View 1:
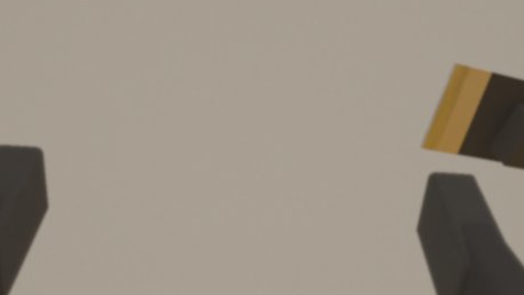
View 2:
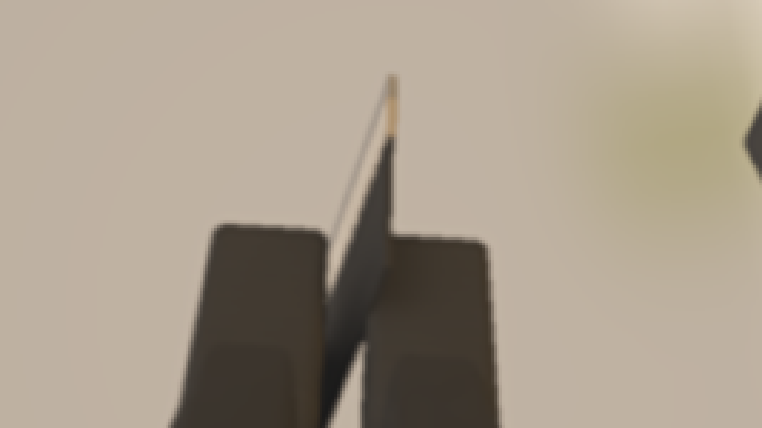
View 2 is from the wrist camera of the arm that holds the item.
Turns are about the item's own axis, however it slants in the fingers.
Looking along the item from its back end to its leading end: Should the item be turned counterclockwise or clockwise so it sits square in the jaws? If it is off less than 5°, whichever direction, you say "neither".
Counterclockwise
